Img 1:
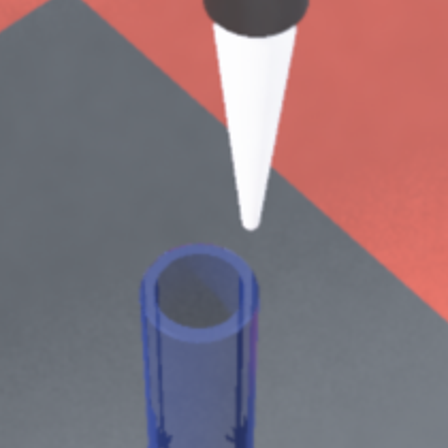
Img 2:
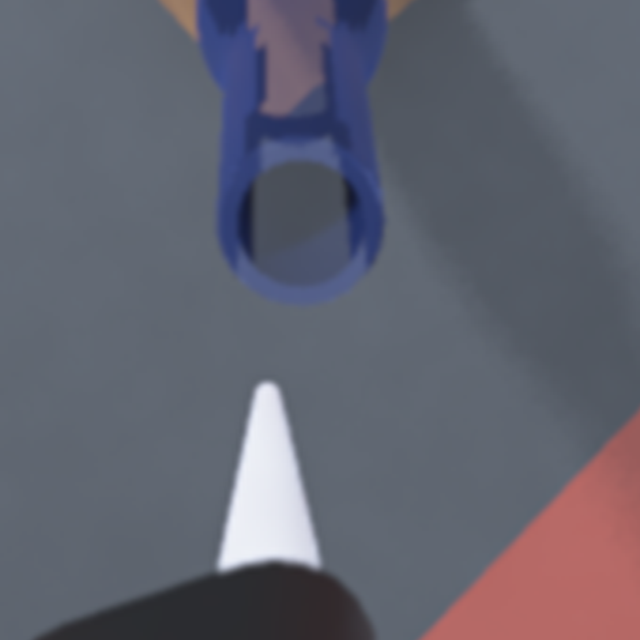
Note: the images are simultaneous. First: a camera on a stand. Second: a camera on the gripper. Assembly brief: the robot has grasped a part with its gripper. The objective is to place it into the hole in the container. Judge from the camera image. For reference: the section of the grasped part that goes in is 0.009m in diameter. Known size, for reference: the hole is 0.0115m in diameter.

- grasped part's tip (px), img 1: [250, 222]
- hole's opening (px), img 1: [199, 290]
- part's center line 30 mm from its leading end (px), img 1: [254, 52]
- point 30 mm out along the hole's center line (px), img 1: [198, 142]
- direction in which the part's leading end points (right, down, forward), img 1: [-0.02, 0.50, 0.87]
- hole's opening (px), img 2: [300, 223]
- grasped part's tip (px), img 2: [267, 394]
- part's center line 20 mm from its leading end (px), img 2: [269, 523]
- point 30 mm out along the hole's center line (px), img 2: [307, 375]
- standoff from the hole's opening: 19.4 mm
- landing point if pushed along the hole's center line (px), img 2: [267, 294]
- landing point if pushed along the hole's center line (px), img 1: [248, 313]
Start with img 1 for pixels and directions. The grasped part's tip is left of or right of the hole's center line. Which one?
right
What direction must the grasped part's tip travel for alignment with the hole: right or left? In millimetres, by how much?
left, 6.2 mm
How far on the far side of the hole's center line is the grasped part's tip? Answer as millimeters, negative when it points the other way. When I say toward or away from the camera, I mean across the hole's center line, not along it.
-3.4
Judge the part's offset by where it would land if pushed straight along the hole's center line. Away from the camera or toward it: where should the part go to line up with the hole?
Away from it
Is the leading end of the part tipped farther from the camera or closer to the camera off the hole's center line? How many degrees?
closer, 0.2°
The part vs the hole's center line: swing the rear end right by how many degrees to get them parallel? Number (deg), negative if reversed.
+0.2
